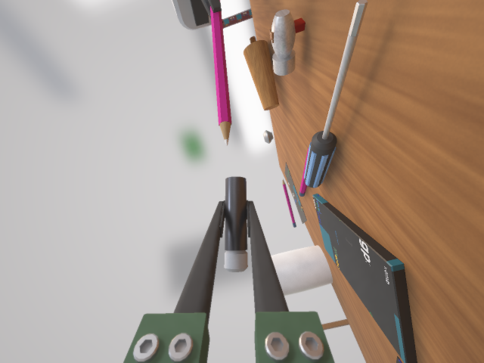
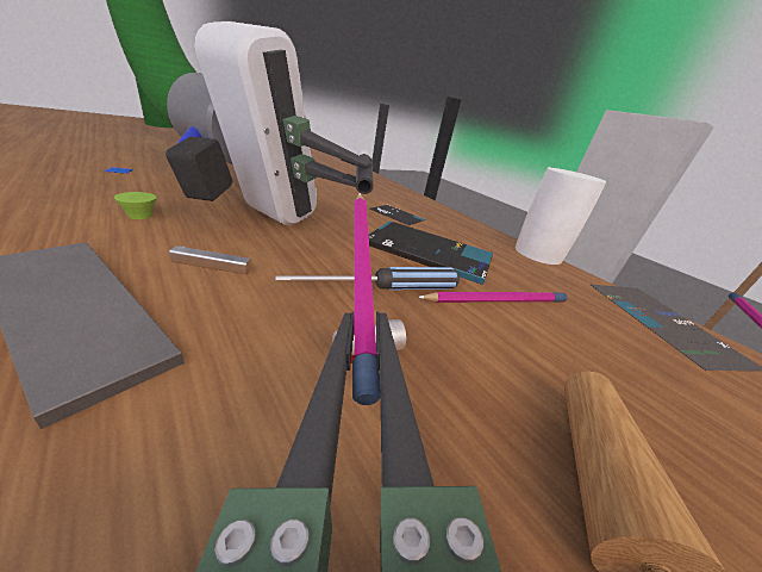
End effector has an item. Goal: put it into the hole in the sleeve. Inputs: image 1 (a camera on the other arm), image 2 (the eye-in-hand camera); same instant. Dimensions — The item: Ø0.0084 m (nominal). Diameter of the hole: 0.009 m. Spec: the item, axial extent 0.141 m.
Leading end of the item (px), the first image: x=226, y=145
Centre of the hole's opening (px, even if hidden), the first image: x=235, y=179
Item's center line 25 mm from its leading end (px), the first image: x=224, y=110
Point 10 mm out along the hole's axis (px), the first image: x=235, y=163
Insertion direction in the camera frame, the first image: [0.01, 0.97, -0.26]
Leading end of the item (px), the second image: x=359, y=194
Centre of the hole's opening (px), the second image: x=364, y=186
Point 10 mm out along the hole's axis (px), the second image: x=364, y=193
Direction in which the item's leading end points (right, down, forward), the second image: [-0.07, -0.65, 0.76]
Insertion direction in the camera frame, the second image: [-0.05, -0.71, 0.70]
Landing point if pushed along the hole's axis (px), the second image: x=359, y=179
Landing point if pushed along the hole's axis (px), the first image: x=226, y=178
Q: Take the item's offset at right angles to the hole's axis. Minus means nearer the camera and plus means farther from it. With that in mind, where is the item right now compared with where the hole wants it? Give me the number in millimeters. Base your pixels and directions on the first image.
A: -2.9 mm
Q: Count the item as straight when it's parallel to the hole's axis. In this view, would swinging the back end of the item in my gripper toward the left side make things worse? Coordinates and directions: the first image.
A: Yes
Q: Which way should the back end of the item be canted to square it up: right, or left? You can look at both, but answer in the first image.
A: It should be canted right.
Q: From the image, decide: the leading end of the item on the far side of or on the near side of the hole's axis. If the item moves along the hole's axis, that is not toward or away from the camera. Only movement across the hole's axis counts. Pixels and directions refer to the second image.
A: Near side
